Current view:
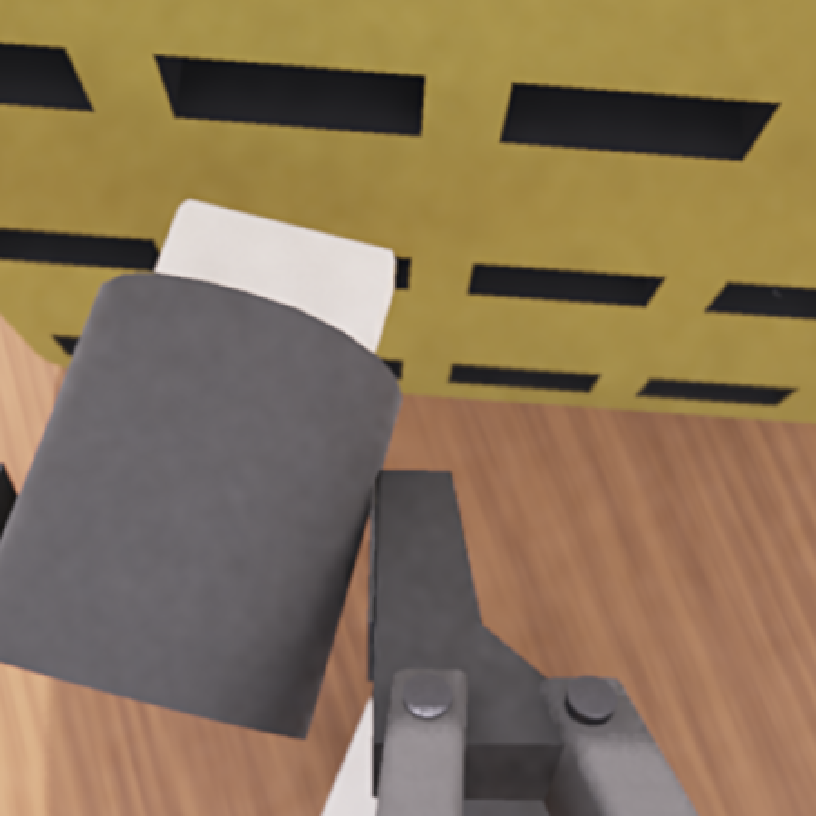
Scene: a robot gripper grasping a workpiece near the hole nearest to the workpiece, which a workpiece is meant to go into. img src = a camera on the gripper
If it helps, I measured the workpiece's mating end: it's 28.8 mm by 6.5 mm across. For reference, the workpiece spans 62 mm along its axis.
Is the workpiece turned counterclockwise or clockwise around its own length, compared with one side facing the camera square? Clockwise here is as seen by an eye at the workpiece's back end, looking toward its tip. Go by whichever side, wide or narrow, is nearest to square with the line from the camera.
counterclockwise
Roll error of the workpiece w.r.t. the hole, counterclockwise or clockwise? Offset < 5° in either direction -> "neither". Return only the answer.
neither
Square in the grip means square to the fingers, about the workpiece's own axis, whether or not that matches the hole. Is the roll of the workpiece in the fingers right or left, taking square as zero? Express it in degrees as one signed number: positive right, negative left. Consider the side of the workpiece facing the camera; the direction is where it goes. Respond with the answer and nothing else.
0
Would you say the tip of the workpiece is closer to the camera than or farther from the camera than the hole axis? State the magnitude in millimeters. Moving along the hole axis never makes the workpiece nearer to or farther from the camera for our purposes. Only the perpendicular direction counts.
farther, 9.0 mm
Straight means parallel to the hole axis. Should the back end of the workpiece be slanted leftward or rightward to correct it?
It should be slanted rightward.
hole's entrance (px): (294, 97)
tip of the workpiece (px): (292, 239)
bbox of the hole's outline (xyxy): [152, 53, 426, 137]
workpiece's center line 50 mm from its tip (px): (172, 598)
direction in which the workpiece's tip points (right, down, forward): [0.25, -0.94, 0.23]
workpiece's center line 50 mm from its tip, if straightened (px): (253, 611)
